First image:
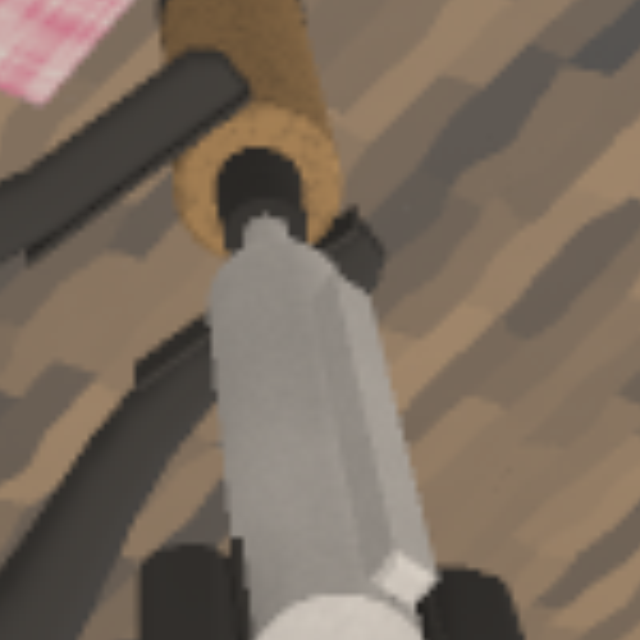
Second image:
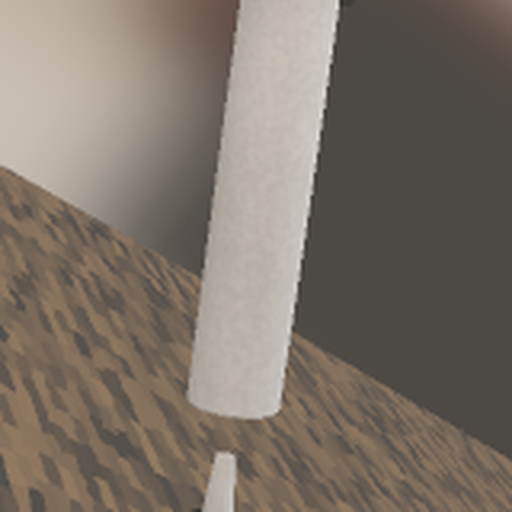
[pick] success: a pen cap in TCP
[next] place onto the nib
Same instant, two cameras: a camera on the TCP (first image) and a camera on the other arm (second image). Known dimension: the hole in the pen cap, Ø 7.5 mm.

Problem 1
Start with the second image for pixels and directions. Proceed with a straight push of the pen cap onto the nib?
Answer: Yes. It's lined up and straight, so guide it straight on.
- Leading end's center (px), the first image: (276, 302)
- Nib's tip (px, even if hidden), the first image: (272, 273)
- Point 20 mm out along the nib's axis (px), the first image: (290, 384)
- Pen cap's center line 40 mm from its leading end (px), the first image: (319, 563)
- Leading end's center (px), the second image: (232, 405)
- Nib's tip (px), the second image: (225, 455)
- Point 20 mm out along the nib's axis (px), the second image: (251, 270)
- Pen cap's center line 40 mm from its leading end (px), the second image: (287, 21)
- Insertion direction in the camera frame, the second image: [-0.13, 0.94, 0.31]
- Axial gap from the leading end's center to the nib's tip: 5.6 mm
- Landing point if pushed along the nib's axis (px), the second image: (225, 455)
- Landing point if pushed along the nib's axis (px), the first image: (272, 273)
